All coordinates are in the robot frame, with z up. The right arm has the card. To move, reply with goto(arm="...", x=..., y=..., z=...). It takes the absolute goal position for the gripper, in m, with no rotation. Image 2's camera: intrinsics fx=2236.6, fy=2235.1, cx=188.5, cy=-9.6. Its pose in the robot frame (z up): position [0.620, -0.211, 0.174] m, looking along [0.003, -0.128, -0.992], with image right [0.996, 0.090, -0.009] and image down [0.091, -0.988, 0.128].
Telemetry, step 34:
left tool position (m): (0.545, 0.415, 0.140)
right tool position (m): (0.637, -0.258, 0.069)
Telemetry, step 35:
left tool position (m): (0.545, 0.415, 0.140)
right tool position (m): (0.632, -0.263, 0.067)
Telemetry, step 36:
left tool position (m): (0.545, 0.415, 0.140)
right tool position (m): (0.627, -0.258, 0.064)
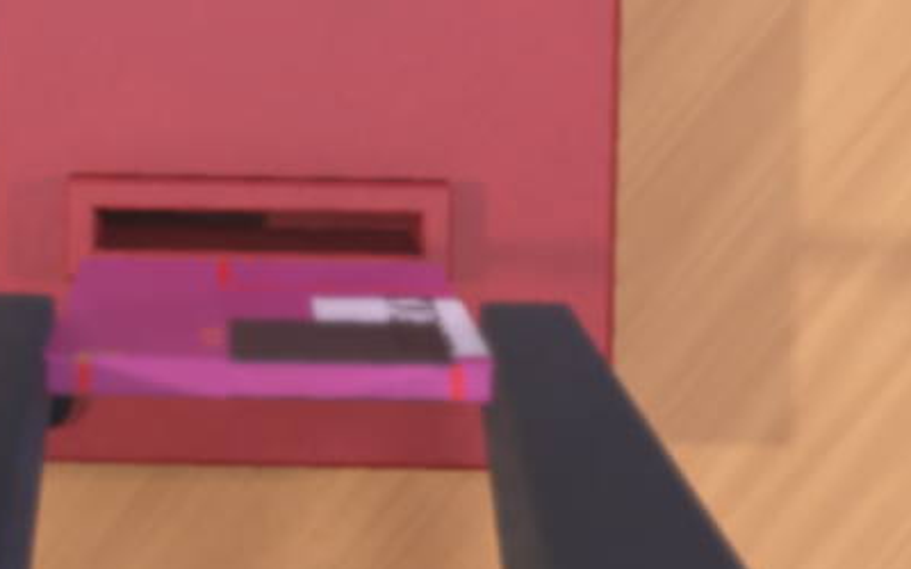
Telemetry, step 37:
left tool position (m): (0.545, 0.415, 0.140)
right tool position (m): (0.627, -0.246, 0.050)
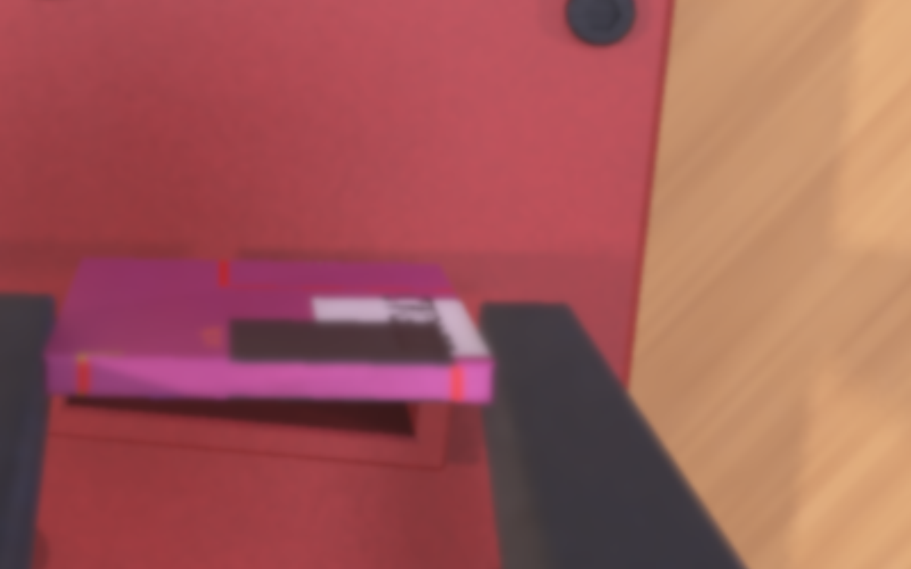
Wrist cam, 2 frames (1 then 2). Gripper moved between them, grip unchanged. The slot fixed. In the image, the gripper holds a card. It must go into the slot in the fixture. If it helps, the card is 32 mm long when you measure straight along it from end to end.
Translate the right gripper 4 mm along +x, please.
goto(arm="right", x=0.631, y=-0.246, z=0.050)
